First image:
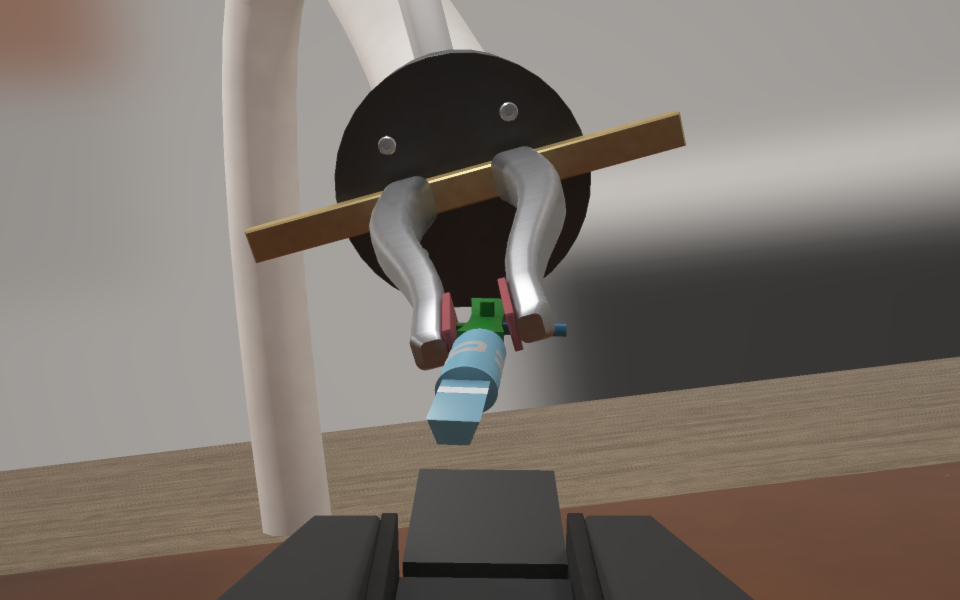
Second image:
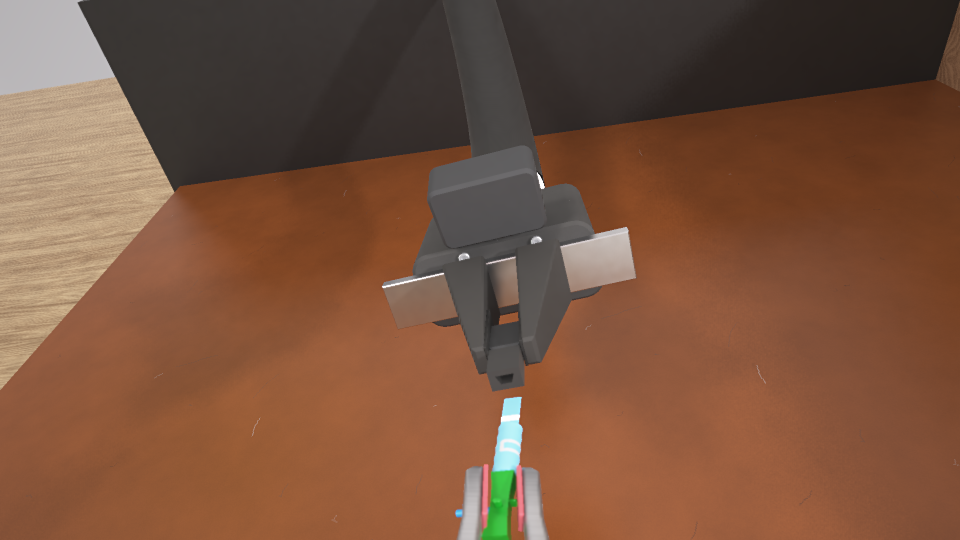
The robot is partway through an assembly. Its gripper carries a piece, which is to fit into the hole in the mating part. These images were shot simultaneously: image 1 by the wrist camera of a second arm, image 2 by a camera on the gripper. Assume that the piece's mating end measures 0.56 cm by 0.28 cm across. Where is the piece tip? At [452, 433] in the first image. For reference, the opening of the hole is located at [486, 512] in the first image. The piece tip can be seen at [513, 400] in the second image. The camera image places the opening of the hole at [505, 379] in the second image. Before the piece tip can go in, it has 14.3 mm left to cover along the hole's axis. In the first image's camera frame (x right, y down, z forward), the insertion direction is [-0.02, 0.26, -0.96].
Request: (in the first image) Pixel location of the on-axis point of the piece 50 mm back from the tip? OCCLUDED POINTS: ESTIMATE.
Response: [490, 315]

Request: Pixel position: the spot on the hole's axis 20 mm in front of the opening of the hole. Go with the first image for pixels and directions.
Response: [488, 419]

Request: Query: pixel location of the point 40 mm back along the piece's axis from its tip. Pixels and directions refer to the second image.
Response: [501, 502]

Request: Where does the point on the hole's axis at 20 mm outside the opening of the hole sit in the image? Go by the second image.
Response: [503, 416]

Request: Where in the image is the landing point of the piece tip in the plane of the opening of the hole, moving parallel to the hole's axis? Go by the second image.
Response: [514, 375]

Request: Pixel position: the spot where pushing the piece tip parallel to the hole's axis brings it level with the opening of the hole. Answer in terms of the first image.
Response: [445, 502]

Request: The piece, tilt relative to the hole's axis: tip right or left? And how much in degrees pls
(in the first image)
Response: left, 4°

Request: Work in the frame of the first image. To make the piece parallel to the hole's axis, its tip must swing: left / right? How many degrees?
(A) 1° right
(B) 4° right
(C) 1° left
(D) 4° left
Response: B

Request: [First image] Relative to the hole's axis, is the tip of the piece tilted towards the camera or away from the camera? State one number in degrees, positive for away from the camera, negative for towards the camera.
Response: -2

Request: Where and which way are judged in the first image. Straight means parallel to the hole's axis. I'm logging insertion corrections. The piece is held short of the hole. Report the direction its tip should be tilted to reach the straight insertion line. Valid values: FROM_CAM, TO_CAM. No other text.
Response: FROM_CAM

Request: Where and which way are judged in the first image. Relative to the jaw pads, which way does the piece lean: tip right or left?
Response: left

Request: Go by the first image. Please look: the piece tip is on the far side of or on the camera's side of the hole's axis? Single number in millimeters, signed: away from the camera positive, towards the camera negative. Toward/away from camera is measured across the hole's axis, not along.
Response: -0.7

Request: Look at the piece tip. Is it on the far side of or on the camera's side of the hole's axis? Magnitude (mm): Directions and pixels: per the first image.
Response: camera's side, 0.7 mm

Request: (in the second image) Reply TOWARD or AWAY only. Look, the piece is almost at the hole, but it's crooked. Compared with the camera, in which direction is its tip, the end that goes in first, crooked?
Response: TOWARD

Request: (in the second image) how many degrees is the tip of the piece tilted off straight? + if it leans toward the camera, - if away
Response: +4°

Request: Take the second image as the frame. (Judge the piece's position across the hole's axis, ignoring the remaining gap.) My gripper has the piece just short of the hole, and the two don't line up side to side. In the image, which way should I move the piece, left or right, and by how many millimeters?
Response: Left, 3.2 mm

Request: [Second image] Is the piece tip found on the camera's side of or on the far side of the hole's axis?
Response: camera's side

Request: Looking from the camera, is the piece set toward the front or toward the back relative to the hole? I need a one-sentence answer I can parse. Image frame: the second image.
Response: It is set toward the front.
